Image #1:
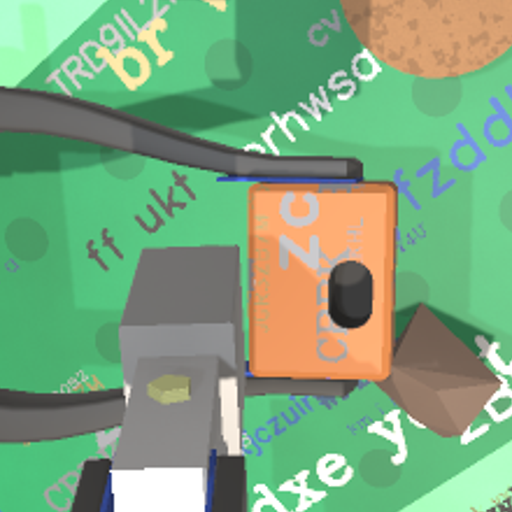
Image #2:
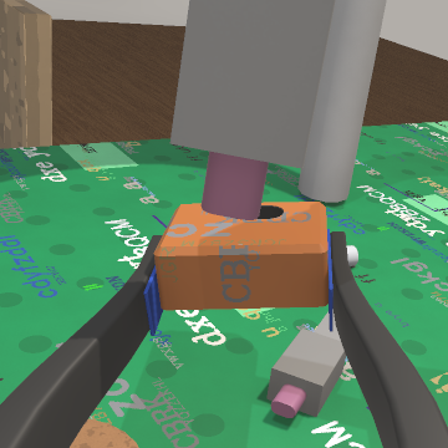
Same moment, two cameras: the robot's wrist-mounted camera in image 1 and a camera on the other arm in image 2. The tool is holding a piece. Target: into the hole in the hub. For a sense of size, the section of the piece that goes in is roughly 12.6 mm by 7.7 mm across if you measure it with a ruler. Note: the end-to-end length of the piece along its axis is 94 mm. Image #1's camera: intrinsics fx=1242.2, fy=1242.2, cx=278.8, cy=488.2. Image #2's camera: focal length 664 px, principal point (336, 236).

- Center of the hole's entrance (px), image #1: (350, 295)
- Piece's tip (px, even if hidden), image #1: (198, 287)
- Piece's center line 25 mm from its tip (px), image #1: (191, 332)
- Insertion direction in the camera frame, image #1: [0.14, -0.29, 0.95]
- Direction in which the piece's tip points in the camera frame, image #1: [0.00, -0.48, 0.87]
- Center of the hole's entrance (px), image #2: (256, 212)
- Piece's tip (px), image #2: (230, 212)
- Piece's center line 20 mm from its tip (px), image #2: (245, 121)
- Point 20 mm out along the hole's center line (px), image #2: (252, 139)
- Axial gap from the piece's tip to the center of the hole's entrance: 12 mm
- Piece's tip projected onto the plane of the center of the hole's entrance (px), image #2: (233, 263)
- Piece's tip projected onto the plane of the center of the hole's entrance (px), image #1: (210, 279)
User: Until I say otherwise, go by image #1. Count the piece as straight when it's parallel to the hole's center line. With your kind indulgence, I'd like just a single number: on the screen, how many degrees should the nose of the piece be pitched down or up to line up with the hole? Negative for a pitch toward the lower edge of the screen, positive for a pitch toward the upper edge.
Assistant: -12°
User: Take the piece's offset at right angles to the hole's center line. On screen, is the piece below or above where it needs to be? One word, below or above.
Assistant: above
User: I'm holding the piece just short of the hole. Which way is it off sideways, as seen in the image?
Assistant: Left.
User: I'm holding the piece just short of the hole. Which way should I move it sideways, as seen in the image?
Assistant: Right.
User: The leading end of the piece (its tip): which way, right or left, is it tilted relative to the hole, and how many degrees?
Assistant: Left, 8°
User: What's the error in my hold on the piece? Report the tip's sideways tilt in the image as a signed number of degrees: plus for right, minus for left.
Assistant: -8°
